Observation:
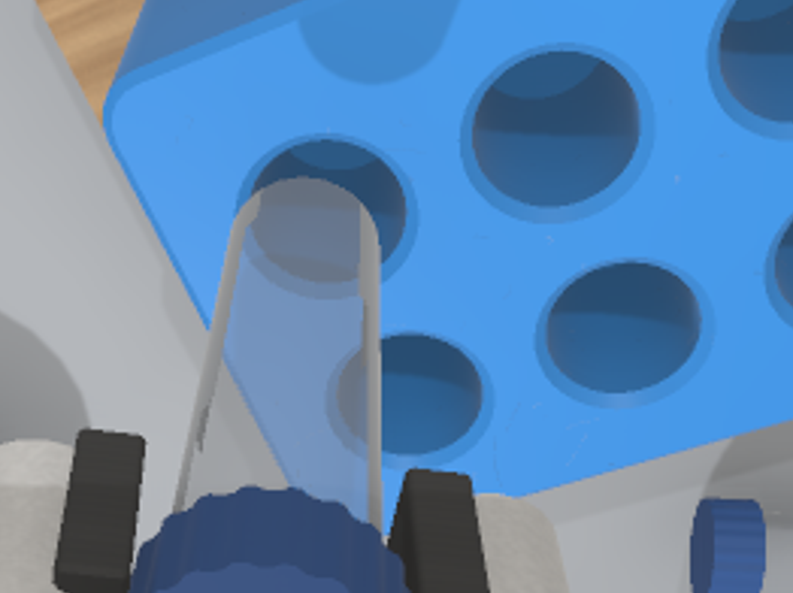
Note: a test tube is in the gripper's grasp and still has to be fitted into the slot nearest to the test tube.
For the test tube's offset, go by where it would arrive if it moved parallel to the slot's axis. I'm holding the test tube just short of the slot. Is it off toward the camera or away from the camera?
It's off toward the camera.
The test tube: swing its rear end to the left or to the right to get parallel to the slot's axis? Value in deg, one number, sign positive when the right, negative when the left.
-1
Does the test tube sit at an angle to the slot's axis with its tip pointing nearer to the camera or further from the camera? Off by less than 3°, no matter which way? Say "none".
further
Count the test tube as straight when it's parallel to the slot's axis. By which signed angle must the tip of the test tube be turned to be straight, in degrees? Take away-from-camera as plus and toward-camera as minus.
-6°
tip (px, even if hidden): [303, 246]
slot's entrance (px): [326, 219]
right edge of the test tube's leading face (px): [371, 253]
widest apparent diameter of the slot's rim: 159 px
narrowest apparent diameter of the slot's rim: 143 px
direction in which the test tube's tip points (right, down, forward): [0.06, -0.53, 0.84]
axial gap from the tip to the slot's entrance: 19 mm
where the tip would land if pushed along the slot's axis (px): [311, 178]
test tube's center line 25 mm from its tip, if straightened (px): [291, 355]
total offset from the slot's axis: 6 mm
